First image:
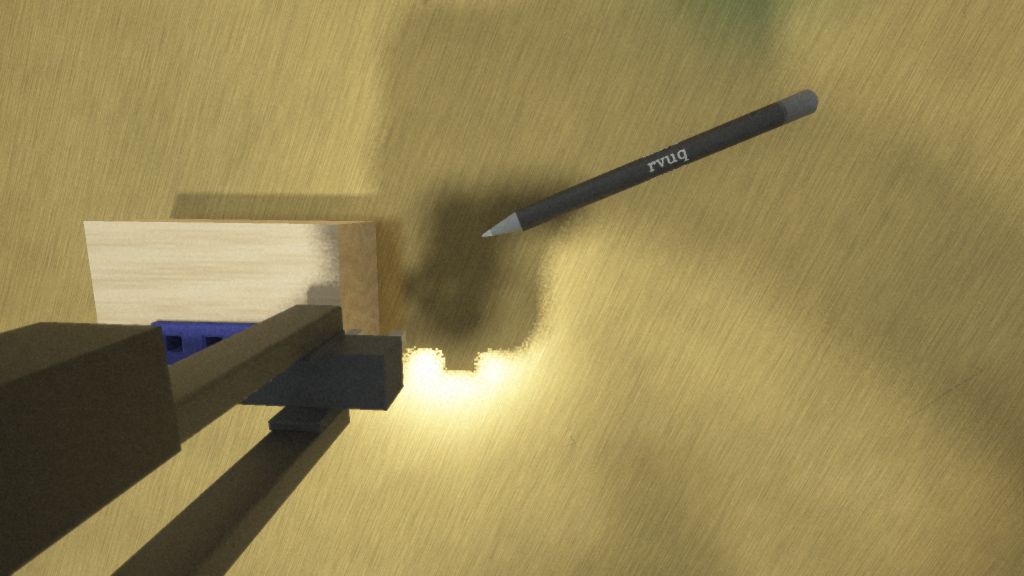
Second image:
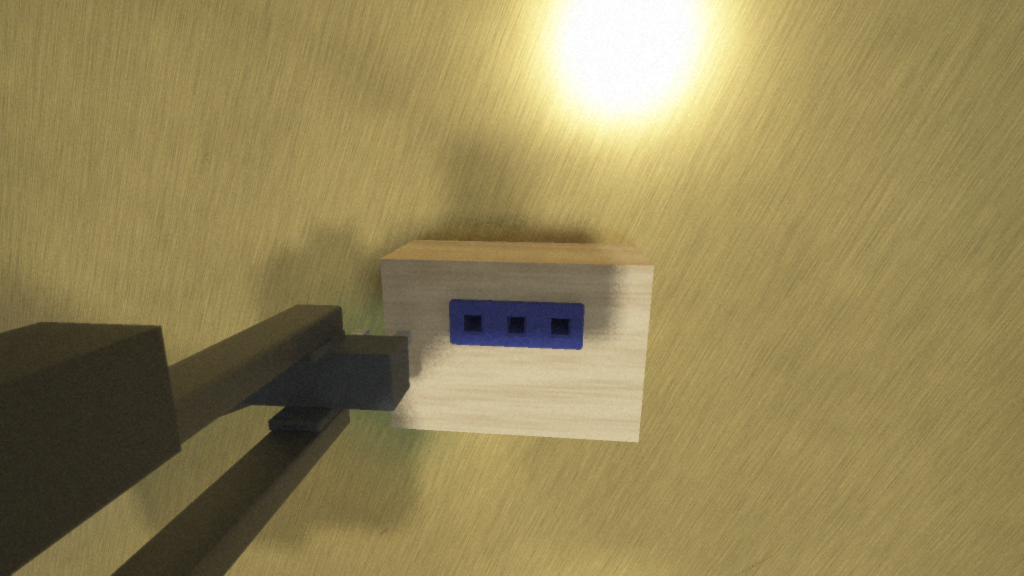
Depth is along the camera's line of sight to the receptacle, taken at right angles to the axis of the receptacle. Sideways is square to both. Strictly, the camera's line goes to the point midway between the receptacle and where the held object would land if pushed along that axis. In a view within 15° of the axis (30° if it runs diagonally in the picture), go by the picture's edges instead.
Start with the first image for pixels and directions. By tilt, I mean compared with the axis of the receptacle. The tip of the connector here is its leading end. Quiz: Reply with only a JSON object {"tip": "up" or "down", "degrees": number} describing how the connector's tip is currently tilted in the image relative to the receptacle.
{"tip": "up", "degrees": 1.9}

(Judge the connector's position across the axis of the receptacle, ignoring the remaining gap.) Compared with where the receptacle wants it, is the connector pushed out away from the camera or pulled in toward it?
Pulled in

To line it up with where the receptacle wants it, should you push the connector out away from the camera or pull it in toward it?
Push out

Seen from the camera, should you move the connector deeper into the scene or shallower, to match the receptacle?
Deeper

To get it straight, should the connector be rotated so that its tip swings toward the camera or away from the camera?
Away from the camera

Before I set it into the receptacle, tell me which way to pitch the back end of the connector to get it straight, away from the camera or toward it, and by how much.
Toward the camera by 2.6°

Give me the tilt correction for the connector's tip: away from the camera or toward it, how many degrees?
Away from the camera, 2.6°
